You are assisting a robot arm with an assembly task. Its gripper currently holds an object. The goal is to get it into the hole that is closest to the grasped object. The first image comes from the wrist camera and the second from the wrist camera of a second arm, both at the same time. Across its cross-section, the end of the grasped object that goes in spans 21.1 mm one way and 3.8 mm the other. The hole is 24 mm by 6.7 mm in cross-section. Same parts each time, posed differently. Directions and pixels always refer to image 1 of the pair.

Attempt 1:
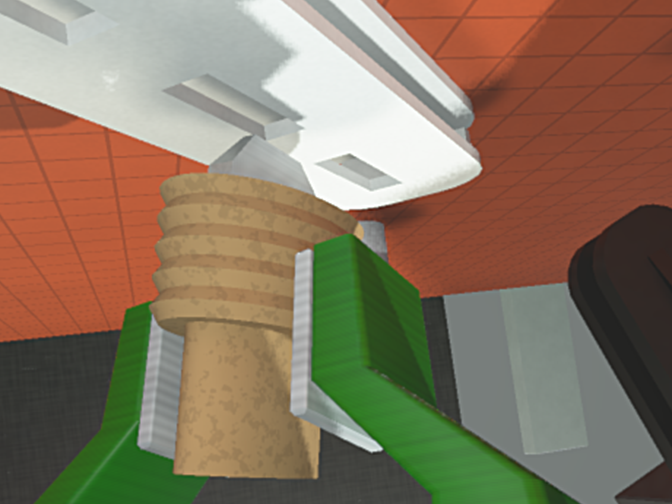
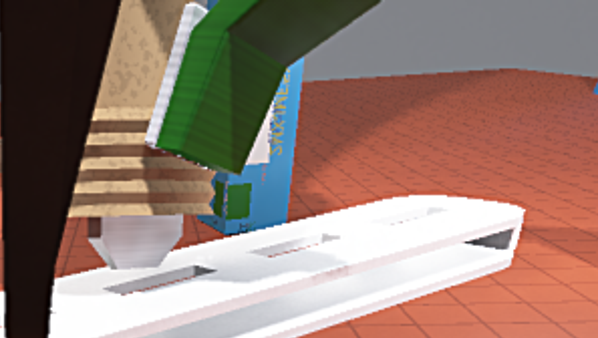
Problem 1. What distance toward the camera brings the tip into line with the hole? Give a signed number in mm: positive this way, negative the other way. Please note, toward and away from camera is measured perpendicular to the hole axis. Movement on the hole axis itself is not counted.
5.7
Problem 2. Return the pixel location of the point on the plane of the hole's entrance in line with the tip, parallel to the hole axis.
(269, 124)
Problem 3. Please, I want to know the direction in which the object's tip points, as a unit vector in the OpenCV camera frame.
[0.05, -0.99, 0.13]

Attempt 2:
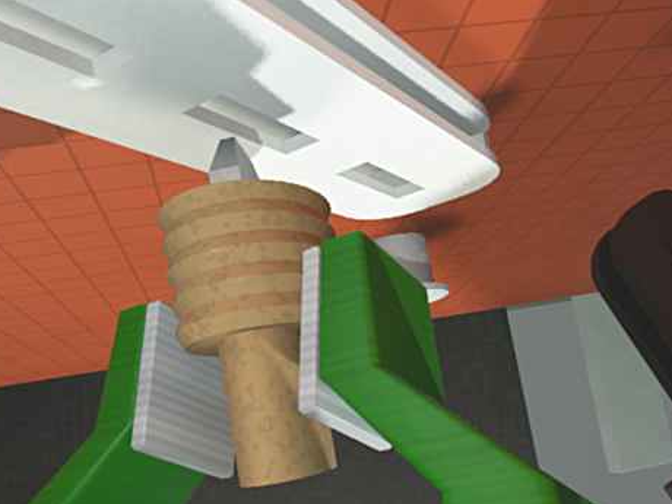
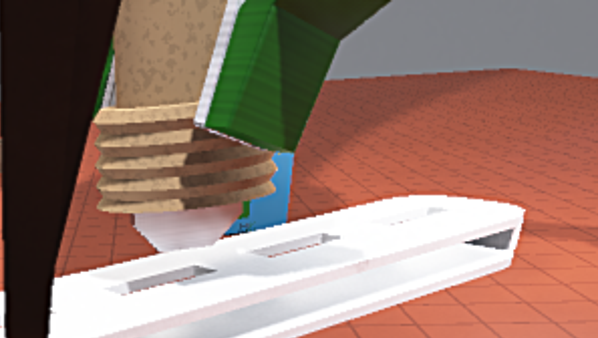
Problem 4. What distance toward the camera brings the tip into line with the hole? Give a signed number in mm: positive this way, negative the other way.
-5.0
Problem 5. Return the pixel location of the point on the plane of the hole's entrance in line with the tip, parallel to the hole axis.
(231, 116)
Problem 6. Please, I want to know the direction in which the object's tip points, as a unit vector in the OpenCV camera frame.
[-0.17, -0.98, 0.08]
